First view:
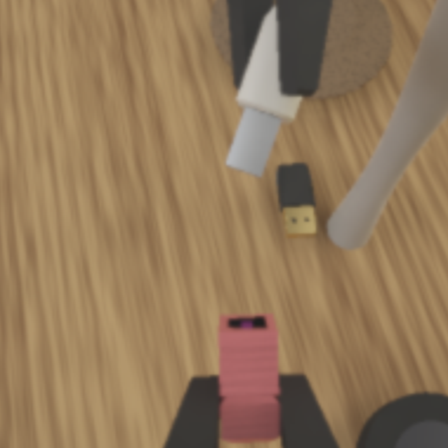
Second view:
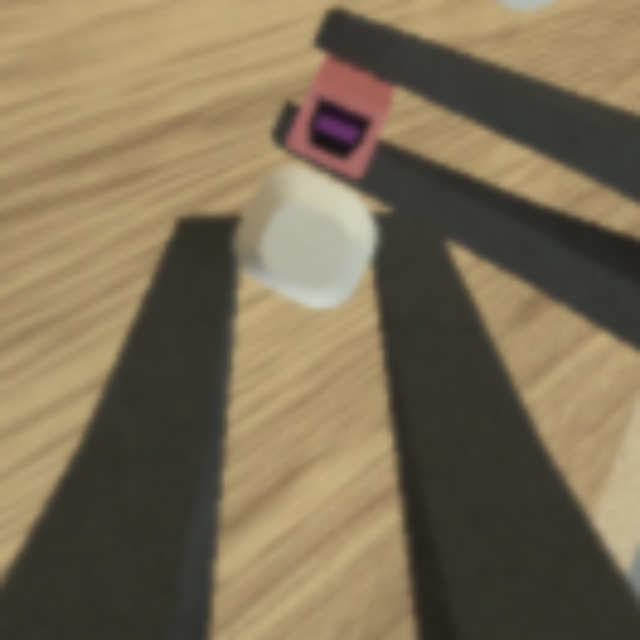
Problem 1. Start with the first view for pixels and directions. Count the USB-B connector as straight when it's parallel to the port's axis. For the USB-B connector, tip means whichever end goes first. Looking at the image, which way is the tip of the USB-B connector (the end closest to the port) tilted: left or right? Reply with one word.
left

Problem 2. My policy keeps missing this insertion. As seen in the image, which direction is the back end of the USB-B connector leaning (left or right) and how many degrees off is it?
Right, 21 degrees
